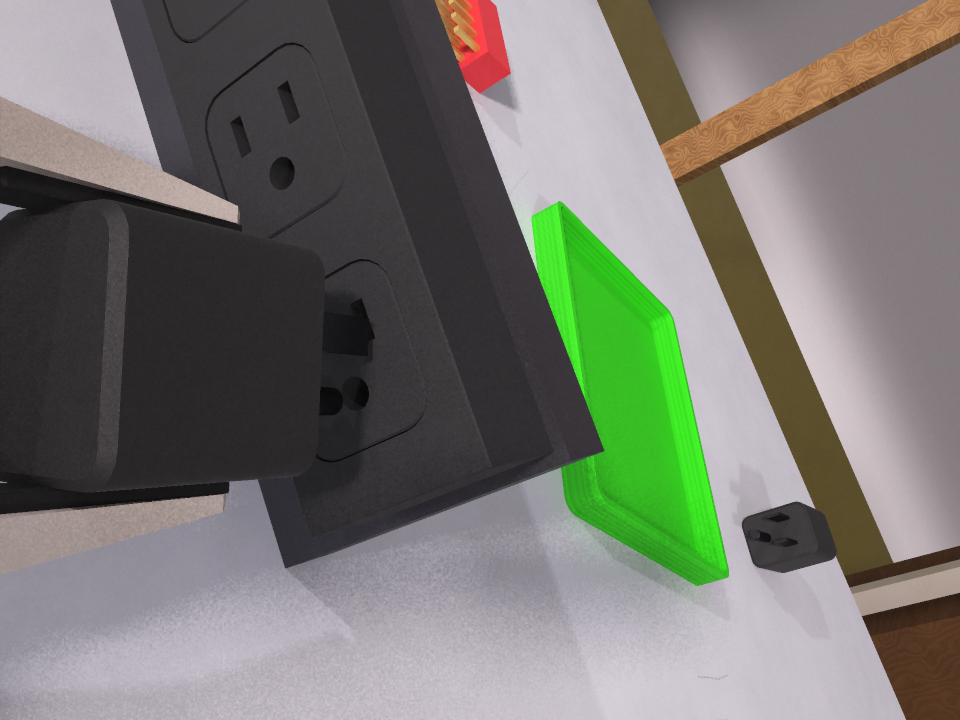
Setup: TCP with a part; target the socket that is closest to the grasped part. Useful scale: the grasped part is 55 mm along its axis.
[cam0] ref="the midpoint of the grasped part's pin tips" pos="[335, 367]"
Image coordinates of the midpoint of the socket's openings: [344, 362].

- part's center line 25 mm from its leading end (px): [226, 358]
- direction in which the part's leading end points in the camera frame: [0.51, 0.06, 0.86]
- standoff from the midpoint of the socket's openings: 2.9 mm
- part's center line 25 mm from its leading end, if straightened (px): [228, 372]
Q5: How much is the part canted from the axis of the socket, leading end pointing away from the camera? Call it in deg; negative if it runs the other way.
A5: -0.6
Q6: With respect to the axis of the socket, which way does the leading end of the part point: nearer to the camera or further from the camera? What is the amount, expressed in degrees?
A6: 0.6° nearer
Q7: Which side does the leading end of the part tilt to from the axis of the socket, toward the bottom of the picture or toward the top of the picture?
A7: down
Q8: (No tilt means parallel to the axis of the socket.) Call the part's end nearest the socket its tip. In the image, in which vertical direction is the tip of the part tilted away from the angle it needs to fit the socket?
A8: Down
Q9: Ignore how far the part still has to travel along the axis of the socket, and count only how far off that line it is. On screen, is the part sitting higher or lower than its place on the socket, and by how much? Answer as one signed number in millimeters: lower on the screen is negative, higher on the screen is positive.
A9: -0.8 mm
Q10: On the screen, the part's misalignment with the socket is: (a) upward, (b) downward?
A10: (b) downward
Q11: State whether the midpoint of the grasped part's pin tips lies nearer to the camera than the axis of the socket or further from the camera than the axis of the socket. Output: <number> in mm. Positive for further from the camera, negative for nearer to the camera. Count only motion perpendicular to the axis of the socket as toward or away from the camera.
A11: -0.3
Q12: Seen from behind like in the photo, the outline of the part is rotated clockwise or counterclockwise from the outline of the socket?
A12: clockwise
